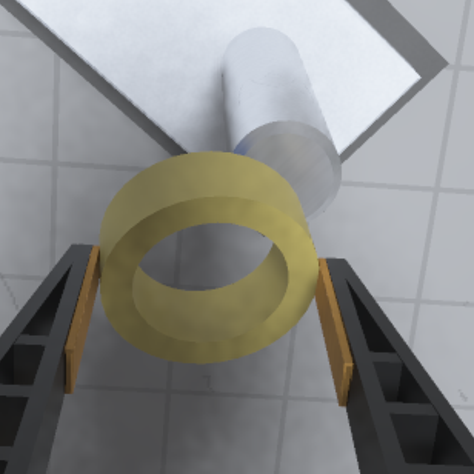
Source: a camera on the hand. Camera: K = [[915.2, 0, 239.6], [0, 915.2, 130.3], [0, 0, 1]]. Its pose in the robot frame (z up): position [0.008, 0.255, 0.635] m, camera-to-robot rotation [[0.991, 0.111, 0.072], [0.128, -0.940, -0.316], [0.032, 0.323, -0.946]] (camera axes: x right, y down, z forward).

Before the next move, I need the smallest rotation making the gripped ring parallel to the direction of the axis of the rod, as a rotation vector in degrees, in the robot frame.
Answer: [-13, -8, 0]
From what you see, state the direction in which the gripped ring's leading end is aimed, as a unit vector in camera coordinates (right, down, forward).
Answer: [-0.14, -0.53, 0.84]
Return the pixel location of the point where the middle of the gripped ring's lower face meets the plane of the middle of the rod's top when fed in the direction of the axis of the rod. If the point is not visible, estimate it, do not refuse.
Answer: (203, 211)
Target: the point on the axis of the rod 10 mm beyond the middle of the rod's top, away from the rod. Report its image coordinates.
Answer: (291, 206)
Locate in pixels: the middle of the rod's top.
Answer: (285, 178)
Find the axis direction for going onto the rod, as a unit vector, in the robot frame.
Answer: [0.00, 0.00, -1.00]
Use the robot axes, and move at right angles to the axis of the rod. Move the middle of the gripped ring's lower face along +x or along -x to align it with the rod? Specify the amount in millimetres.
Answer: 11.1 mm +x
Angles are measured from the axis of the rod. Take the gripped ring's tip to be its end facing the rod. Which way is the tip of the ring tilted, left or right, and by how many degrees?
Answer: Left, 5 degrees
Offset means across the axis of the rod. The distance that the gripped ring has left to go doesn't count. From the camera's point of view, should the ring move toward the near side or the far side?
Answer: Toward the near side.
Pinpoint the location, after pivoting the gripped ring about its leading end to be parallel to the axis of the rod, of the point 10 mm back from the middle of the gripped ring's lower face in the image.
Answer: (202, 269)
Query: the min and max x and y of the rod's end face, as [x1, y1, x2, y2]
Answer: [237, 133, 332, 222]
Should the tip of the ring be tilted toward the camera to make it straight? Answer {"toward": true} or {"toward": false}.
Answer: {"toward": false}
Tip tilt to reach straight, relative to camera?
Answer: 14° away from the camera.
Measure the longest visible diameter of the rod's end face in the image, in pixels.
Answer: 96
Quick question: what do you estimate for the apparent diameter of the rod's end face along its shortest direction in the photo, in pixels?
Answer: 88
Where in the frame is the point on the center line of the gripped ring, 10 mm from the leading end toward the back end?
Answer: (211, 285)
